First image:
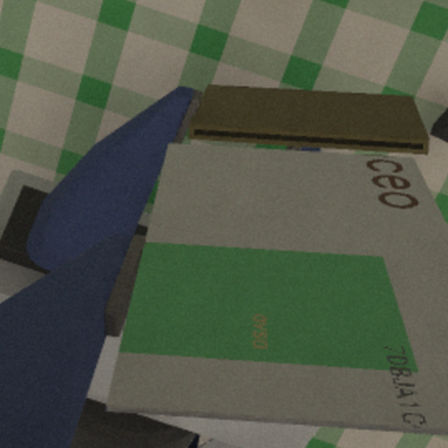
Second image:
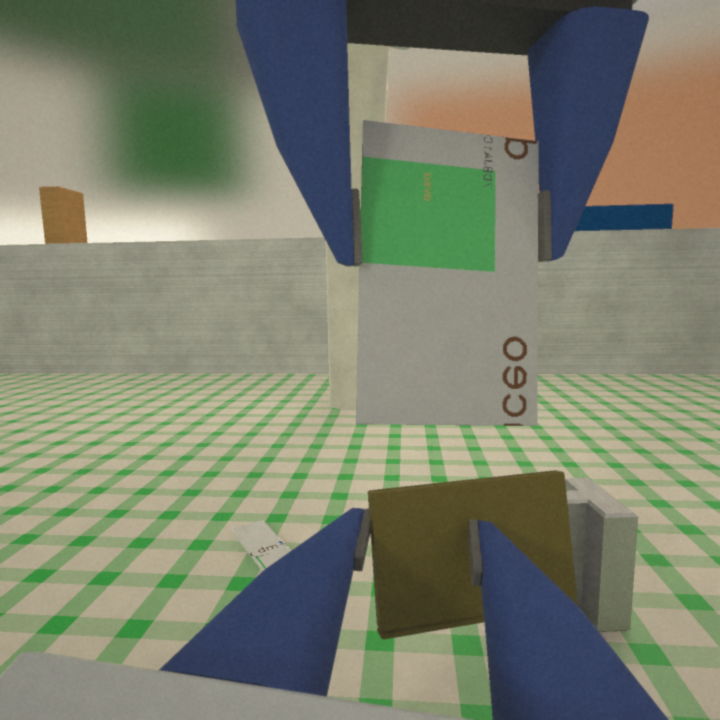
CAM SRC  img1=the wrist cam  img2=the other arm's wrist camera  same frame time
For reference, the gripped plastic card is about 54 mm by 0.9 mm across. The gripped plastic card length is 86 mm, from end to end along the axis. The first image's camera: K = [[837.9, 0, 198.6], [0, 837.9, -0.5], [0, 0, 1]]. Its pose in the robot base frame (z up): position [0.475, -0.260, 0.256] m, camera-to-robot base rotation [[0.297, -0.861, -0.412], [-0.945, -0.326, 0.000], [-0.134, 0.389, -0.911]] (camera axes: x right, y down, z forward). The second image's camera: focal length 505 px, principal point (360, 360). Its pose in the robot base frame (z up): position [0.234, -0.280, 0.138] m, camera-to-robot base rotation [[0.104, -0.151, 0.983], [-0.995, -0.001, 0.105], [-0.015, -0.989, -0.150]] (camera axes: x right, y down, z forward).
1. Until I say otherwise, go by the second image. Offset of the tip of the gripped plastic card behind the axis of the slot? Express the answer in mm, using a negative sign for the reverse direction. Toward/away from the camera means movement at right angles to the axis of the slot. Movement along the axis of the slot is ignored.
0.6
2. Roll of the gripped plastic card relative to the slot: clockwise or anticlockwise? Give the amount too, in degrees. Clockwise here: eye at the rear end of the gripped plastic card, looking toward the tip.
1° clockwise
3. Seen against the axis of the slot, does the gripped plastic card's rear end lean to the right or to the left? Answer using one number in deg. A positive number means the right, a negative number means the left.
6
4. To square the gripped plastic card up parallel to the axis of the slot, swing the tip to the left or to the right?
Right
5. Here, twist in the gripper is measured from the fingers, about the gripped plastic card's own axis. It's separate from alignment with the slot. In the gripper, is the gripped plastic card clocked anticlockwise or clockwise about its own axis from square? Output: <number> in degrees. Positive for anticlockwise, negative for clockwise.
-1
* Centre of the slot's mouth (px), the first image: (306, 139)
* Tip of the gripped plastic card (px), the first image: (289, 151)
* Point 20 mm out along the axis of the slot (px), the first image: (305, 169)
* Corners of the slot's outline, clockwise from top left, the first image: (197, 129), (419, 143), (419, 149), (197, 135)
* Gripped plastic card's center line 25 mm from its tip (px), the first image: (296, 201)
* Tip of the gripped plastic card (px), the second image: (449, 425)
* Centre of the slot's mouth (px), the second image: (468, 480)
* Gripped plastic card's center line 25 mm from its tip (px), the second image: (450, 337)
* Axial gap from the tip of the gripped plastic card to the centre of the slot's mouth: 15.6 mm
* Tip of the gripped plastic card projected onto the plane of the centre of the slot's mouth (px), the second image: (453, 480)
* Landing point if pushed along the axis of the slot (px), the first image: (292, 129)
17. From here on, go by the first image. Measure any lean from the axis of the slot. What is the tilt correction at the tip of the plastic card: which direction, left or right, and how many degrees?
Right, 5°
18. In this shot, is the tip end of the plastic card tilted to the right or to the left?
It's tilted to the left.
